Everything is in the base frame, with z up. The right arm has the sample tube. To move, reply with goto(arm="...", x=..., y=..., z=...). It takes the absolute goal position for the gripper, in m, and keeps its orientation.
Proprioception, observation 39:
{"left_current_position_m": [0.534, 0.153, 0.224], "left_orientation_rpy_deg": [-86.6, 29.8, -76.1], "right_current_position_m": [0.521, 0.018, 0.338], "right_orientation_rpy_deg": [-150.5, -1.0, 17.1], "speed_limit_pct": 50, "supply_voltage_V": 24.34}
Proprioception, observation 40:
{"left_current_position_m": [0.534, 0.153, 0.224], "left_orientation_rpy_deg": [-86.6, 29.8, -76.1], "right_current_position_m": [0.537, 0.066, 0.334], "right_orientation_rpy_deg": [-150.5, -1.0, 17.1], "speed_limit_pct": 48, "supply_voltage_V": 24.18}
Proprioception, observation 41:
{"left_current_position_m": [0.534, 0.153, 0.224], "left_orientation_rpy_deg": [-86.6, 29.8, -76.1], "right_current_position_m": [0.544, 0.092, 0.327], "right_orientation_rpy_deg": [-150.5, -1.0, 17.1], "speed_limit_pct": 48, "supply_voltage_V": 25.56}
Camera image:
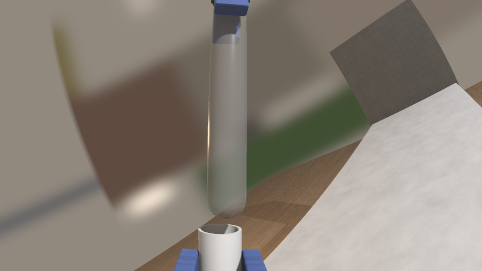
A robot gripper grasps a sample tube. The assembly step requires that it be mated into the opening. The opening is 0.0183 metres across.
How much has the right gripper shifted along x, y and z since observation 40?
[0.007, 0.026, -0.007]
